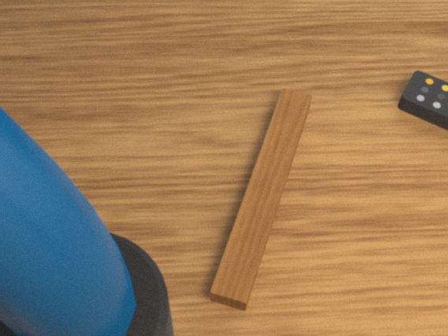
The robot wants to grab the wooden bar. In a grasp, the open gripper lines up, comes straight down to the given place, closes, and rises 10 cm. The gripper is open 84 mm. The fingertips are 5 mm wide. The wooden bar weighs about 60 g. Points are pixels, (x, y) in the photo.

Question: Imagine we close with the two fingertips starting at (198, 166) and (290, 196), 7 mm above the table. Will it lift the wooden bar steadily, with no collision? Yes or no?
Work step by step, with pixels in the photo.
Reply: Way in: clear.
The fingers overlap it by 10 mm from their tips.
Width at the pads: 28 mm
Once gripped, the pads press on it head-on.
Weight: about 60 g
Center of mass: (265, 188), 1 mm horizontally from the middle of where it's gripped
The pads can hold that.
Answer: Yes
